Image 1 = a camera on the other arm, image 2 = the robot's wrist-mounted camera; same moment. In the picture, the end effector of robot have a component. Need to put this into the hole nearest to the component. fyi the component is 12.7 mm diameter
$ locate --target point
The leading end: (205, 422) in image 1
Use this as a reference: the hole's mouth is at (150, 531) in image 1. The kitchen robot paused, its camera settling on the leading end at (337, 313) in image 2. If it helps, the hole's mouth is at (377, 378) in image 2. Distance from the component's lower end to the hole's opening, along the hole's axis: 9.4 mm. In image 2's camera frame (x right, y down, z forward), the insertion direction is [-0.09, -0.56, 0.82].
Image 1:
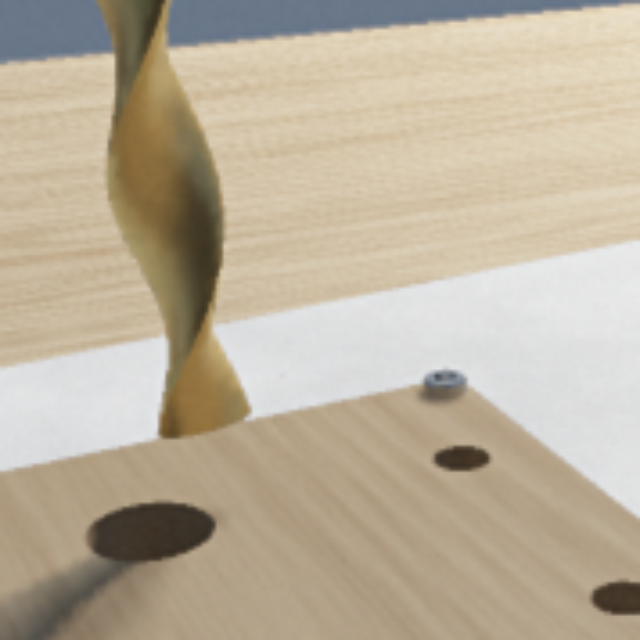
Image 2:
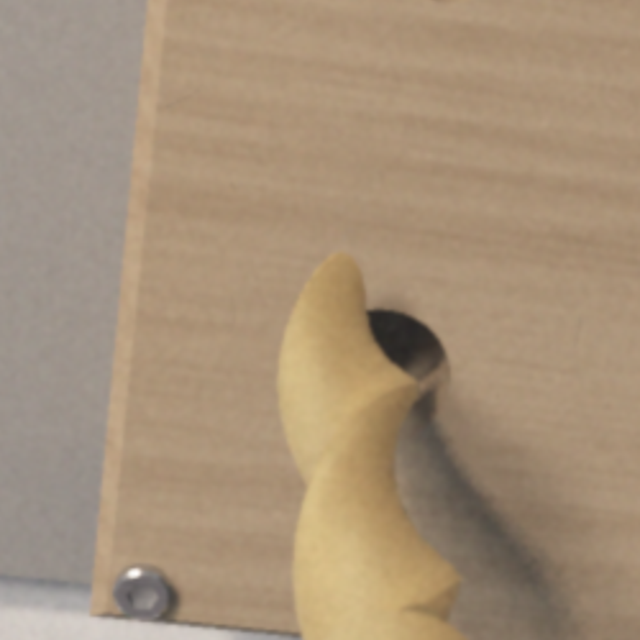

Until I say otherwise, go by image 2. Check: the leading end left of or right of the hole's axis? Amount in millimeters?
2.8 mm left

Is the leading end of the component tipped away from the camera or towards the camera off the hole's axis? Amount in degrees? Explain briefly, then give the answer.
Leading end at (337, 313)
50 mm back along its center line: (378, 594)
If it were straight, that would be at (378, 574)
The difference has a component of 19.6 px away from the camera
At about 11.5 px/mm, that's 19.6 / 11.5 = 1.7 mm
Its back end leans asin(1.7 / 50) = 2° that way, so its leading end points towards the camera
Answer: 2° towards

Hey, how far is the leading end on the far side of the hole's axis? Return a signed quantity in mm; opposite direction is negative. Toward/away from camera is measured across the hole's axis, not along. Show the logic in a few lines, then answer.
Image 2: leading end at (337, 313), hole at (377, 378)
Image 1: leading end at (205, 422), hole at (150, 531)
Let g be the gap along the axis, d the offset away from image 2's camera, and s the offset to the right in image 2
s ≈ -2.8 mm
In image 2 it looks -6.8 mm out along the axis: 0.42 g + 0.91 d + 0.02 s = -6.8
In image 1 it looks 12.3 mm out along the axis: 0.89 g - 0.24 d - 0.39 s = 12.3
Solving: g = 9.4 mm, d = -11.8 mm
Answer: -11.8
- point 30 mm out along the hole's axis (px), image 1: (110, 291)
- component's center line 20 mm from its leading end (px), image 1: (177, 265)
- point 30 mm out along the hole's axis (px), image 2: (402, 516)
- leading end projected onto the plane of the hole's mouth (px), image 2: (331, 277)
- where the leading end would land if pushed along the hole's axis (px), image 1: (214, 491)
